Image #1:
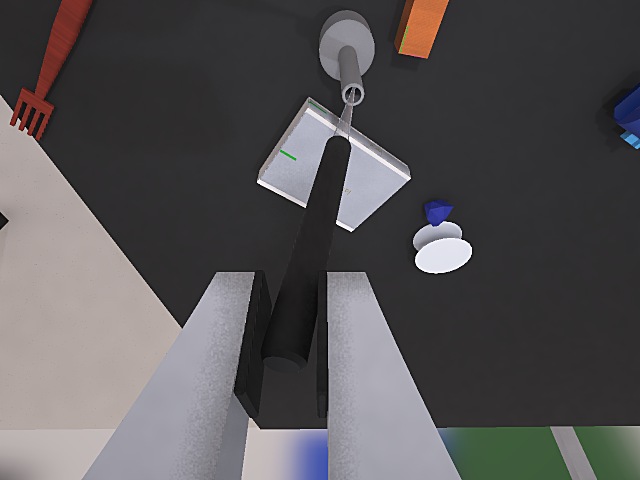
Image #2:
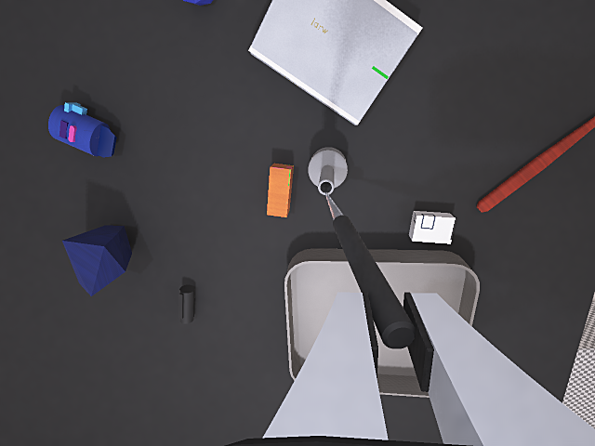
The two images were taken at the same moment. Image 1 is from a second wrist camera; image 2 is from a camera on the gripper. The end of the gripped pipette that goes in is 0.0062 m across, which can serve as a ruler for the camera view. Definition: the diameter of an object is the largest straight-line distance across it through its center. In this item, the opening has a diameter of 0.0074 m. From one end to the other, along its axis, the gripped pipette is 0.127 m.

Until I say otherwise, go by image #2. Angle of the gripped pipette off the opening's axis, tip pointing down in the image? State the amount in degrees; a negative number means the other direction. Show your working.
Tip at [325, 192]
50 mm back along its center line: [340, 221]
If it were straight, that would be at [323, 220]
The difference has a component of 1.4 px down in the image
At about 1.94 px/mm, that's 1.4 / 1.94 = 0.7 mm
Its back end leans asin(0.7 / 50) = 1° that way, so its tip points up in the image
Answer: -1
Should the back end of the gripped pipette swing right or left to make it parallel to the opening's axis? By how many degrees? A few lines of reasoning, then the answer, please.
Tip at [325, 192]
50 mm back along its center line: [340, 221]
If it were straight, that would be at [323, 220]
The difference has a component of 17.3 px right
At about 2.09 px/mm, that's 17.3 / 2.09 = 8.3 mm
Its back end leans asin(8.3 / 50) = 10° that way, so its tip points left
Answer: 10° left
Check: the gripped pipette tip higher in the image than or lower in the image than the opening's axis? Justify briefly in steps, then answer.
Tip at [325, 192], opening at [326, 187]
Gap along the axis ≈ 0.3 mm
Pushed straight in, it lands at [325, 192]
Its miss has a component of 5.3 px down in the image
Scale that way ≈ 1.53 px/mm
Offset = 5.3 / 1.53 = 3.5 mm
Answer: lower
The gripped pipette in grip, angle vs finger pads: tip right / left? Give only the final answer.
left
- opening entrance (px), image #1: [353, 95]
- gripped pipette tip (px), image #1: [354, 87]
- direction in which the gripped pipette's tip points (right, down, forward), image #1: [0.16, -0.71, 0.68]
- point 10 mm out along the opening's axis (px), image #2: [325, 191]
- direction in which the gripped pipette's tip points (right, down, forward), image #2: [-0.06, -0.38, 0.92]
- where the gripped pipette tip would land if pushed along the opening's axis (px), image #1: [354, 87]
